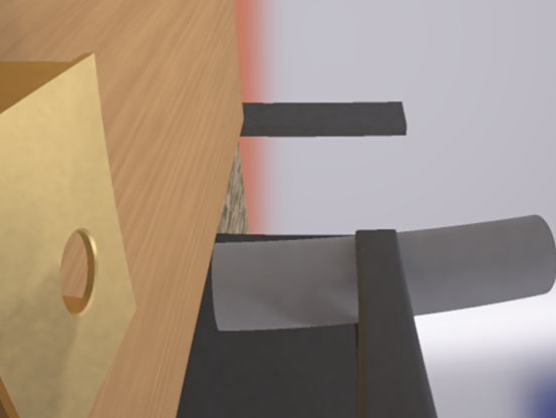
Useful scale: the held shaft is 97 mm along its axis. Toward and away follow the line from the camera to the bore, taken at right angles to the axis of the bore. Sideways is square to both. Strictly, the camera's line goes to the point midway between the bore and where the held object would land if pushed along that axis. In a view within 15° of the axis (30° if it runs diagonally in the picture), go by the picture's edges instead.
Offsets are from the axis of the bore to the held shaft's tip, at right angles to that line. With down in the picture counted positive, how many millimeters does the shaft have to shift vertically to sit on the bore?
-0.7 mm
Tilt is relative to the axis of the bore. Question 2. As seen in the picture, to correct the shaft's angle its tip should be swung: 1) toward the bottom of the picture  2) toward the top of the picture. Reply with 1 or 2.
2
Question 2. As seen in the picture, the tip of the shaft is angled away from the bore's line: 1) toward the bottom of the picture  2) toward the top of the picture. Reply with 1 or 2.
1
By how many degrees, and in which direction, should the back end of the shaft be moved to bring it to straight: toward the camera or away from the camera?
5°, toward the camera
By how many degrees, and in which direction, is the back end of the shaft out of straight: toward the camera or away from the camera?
5°, away from the camera
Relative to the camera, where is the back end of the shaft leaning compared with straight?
Away from the camera
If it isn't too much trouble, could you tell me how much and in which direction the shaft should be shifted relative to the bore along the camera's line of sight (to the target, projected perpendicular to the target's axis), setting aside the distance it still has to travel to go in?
1.1 mm away from the camera
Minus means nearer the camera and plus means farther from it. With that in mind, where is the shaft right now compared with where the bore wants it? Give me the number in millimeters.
-1.1 mm
